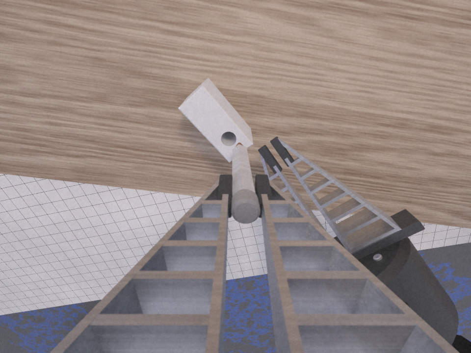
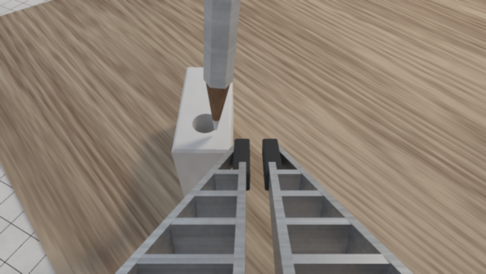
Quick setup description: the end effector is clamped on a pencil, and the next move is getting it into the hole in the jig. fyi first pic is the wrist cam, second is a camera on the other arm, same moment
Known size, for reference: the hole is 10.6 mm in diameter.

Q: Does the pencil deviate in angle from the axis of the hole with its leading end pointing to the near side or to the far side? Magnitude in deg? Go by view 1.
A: Far side, 7°
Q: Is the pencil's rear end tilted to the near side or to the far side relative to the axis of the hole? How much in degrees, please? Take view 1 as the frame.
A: Near side, 7°
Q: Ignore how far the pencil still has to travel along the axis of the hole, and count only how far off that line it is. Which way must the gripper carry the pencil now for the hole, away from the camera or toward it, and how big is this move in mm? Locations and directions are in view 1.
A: Toward the camera, 1 mm.
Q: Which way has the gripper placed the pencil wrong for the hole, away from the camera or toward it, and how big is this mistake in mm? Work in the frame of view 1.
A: Away from the camera, 1 mm.
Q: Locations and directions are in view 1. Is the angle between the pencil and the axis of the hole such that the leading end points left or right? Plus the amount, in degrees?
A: Left, 1°
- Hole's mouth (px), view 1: (228, 139)
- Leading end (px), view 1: (239, 142)
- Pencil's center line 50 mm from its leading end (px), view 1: (241, 167)
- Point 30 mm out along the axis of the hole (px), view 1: (227, 157)
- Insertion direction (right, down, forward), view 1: [0.00, -0.48, 0.88]
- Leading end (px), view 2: (215, 129)
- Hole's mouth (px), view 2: (205, 123)
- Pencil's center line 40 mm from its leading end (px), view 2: (220, 32)
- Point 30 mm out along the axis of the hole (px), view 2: (197, 61)
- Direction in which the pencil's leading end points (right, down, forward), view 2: [-0.11, 0.69, 0.72]
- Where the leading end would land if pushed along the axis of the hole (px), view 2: (216, 134)
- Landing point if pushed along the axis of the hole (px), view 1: (239, 141)
